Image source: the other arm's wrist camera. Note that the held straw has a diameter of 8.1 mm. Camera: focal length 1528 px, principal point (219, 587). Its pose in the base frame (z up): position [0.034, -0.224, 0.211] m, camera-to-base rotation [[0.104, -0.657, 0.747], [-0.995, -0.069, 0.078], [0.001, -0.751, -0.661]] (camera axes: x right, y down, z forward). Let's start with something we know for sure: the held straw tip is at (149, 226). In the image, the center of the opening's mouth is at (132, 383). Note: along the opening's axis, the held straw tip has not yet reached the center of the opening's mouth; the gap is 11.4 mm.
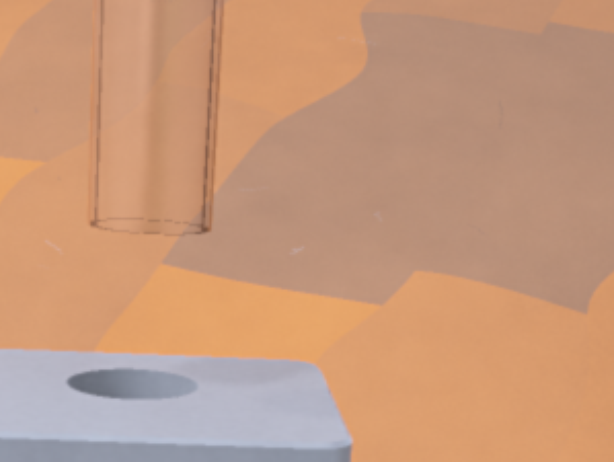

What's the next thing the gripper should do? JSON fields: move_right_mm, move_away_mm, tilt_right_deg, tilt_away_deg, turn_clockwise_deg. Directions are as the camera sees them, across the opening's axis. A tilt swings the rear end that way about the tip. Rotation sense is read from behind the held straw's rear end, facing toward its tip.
{"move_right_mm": -0.8, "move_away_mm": 4.2, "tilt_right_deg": -1, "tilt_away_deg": -1, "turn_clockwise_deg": 0}

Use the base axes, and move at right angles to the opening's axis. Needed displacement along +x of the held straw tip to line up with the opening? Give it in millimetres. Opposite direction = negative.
3.8

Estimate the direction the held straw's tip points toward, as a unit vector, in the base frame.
[-0.37, 0.02, -0.93]

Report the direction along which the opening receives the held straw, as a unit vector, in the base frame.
[-0.36, 0.01, -0.93]

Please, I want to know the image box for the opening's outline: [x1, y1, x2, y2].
[66, 368, 198, 399]

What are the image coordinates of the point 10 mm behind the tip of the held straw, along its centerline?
(156, 63)

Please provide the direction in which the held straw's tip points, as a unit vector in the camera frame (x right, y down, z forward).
[-0.06, 0.94, 0.34]

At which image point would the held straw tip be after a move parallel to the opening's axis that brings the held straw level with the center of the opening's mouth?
(144, 398)

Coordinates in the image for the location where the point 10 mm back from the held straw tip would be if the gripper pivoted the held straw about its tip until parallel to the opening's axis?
(154, 63)

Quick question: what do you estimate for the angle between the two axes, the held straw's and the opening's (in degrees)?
1 degree

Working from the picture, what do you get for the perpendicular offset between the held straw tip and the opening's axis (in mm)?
4.3 mm
